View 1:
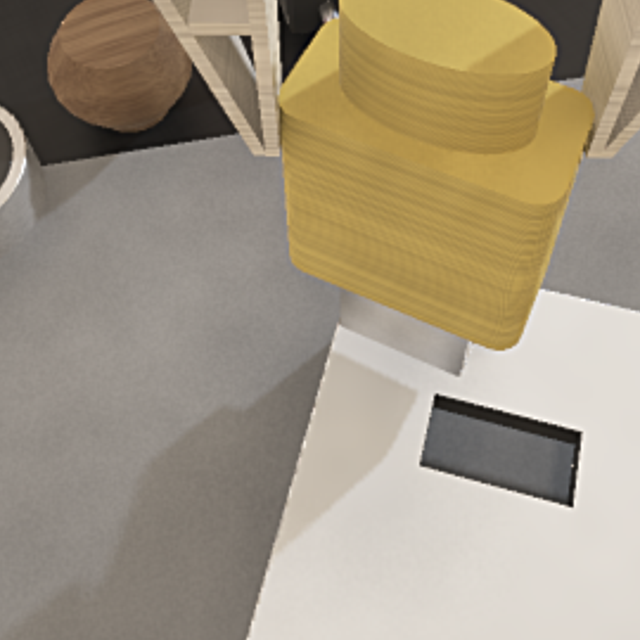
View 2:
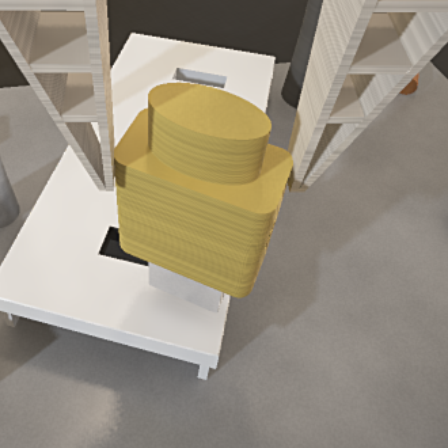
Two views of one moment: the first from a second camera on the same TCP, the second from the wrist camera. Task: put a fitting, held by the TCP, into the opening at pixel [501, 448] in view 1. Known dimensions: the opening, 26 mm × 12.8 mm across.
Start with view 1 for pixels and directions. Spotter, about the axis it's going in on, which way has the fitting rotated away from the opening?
Clockwise
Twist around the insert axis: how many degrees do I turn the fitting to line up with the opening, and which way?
10°, counterclockwise
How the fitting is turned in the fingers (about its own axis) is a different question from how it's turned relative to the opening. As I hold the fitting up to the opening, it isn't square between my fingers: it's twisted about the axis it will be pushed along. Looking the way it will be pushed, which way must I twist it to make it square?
Counterclockwise
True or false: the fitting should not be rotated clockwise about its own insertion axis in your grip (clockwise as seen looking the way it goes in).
True
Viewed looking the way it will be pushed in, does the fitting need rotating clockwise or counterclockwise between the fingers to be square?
counterclockwise
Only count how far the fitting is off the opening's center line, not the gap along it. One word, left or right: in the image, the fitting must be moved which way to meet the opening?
right
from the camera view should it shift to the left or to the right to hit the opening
to the right
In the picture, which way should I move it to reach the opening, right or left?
right
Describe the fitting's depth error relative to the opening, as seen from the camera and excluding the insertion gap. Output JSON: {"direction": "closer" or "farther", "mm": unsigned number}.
{"direction": "farther", "mm": 14.1}
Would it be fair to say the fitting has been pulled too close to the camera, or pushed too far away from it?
pushed
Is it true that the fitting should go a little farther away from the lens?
No
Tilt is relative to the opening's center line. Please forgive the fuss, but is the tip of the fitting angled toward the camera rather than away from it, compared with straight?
Yes
